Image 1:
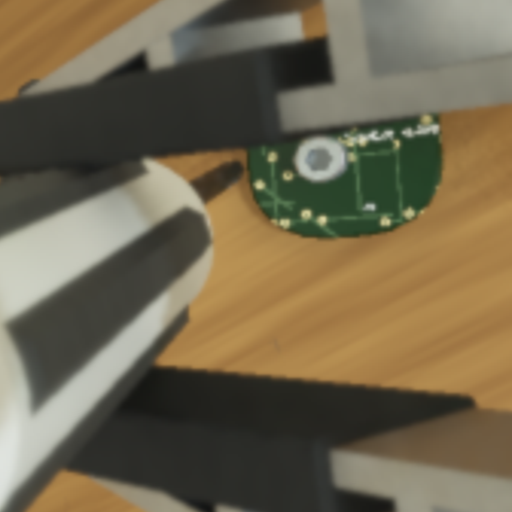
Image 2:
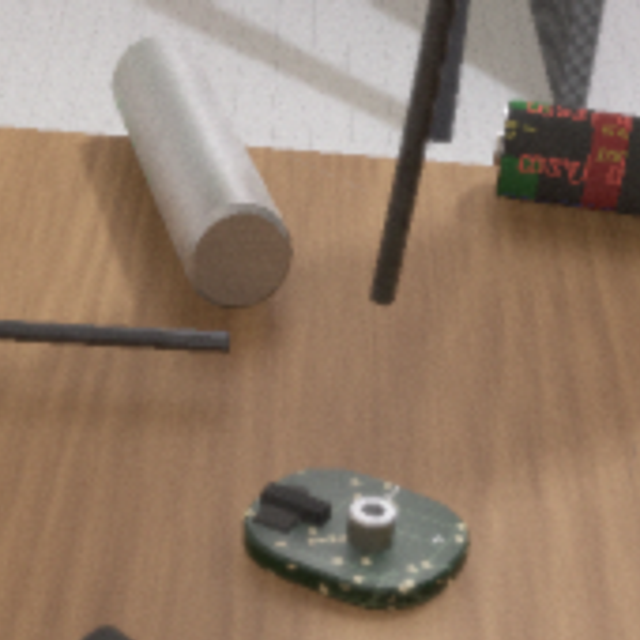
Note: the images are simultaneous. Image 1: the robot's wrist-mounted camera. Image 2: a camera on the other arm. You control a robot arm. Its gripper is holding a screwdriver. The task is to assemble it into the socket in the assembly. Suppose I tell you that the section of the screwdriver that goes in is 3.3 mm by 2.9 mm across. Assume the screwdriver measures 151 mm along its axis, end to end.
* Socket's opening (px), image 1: (318, 159)
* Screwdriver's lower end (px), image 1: (233, 170)
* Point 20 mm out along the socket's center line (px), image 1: (293, 163)
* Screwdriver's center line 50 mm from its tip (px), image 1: (178, 205)
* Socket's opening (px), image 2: (373, 509)
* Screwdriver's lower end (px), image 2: (381, 301)
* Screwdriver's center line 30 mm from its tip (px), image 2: (432, 54)
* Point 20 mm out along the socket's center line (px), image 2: (387, 383)
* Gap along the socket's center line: 33.9 mm
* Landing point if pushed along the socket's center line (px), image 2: (357, 526)
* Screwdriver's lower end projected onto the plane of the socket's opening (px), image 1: (283, 164)
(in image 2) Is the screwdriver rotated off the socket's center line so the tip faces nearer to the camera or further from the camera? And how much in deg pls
Nearer, 4.2°
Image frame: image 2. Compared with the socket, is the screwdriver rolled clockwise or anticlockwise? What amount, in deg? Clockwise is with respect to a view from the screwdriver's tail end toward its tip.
Hard to tell from this view: probably between 13.0° clockwise and 21.0° anticlockwise. I'd look again from closer, or from another side.
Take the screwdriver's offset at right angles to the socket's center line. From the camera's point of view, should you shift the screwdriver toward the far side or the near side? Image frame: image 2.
The far side
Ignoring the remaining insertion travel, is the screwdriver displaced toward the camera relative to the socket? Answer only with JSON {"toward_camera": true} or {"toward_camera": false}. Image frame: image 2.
{"toward_camera": true}
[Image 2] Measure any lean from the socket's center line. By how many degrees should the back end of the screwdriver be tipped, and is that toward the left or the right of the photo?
5.4°, toward the left.
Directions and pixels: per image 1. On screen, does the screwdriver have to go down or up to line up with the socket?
Up
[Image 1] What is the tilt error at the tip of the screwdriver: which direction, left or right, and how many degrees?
Left, 6.4°
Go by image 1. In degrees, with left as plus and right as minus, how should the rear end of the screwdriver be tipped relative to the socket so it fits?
+6.4°
